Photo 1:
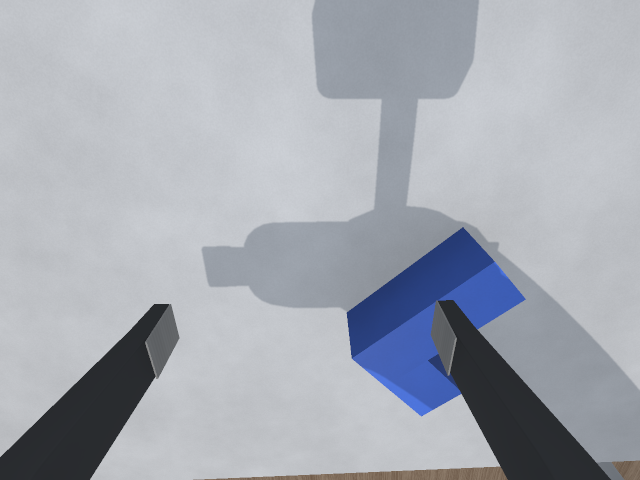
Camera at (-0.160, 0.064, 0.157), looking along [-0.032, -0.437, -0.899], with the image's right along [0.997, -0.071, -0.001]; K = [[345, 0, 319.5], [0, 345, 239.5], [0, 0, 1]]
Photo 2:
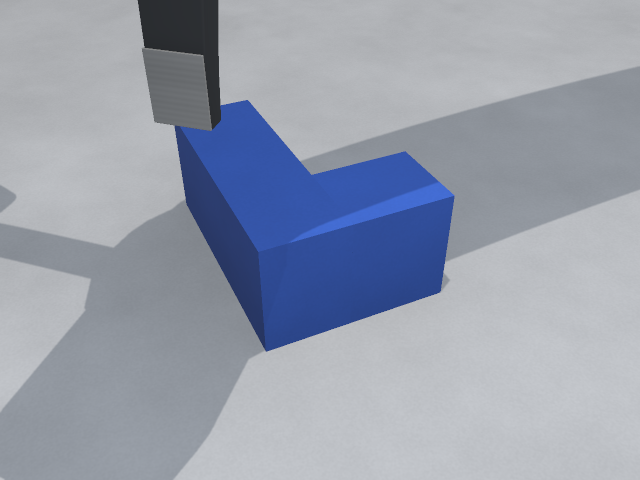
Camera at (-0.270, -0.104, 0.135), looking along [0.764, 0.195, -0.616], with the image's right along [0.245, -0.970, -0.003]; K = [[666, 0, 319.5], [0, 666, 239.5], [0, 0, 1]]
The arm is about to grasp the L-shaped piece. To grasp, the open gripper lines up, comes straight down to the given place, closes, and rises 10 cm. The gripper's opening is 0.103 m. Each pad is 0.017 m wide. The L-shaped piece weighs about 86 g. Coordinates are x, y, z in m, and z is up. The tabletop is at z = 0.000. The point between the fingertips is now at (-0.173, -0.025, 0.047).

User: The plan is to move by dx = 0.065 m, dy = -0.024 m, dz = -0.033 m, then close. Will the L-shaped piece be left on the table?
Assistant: No.

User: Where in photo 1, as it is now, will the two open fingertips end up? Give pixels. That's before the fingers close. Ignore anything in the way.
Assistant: (337, 308) and (539, 305)

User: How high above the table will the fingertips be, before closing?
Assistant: 0.014 m

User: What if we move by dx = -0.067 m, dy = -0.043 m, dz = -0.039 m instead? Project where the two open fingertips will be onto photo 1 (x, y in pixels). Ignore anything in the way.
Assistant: (104, 343) and (287, 341)

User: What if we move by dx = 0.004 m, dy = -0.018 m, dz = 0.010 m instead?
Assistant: (187, 373) and (448, 370)

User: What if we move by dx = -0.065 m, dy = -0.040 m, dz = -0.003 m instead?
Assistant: (61, 393) and (282, 390)

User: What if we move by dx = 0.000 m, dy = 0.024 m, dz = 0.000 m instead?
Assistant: (158, 268) and (437, 264)

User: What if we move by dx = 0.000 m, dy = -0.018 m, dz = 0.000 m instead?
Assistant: (186, 354) and (430, 351)

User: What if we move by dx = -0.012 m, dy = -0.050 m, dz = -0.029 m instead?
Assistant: (196, 360) and (387, 358)

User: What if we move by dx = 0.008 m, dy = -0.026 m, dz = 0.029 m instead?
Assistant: (186, 431) and (475, 428)
